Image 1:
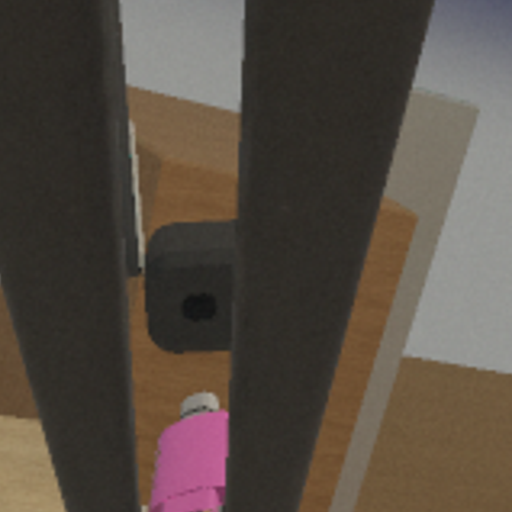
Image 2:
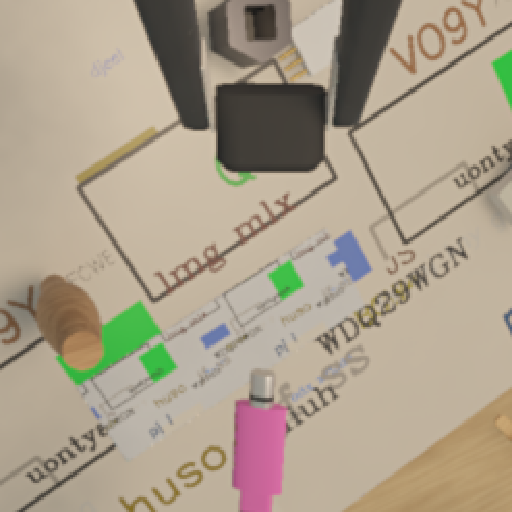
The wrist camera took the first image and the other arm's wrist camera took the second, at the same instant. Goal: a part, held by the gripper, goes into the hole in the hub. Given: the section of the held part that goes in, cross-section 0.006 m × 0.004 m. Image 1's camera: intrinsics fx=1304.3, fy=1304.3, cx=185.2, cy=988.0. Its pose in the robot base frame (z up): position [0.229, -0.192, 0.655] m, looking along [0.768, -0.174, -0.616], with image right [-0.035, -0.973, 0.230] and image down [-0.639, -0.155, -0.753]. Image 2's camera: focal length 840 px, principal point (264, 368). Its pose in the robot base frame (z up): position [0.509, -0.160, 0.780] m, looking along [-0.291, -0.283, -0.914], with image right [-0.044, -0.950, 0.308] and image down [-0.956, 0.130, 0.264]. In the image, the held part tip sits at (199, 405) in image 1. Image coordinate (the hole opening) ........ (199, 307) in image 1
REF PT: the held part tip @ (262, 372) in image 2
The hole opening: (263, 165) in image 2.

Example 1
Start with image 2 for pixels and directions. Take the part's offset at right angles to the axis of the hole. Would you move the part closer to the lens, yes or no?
No
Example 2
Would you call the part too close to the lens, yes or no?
Yes
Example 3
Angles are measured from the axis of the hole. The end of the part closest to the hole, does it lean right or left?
It leans right.
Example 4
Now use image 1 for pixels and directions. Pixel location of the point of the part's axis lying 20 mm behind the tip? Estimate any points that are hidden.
(194, 464)
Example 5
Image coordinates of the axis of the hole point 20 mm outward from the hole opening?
(200, 353)
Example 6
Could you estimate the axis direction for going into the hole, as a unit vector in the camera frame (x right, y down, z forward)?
[0.00, -0.75, 0.66]
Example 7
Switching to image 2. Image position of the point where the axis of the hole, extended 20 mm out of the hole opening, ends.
(262, 254)
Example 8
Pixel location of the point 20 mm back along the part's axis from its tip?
(258, 445)
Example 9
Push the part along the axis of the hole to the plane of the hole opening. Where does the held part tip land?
(263, 169)
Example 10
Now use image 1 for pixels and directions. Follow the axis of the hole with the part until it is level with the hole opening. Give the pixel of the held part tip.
(198, 286)
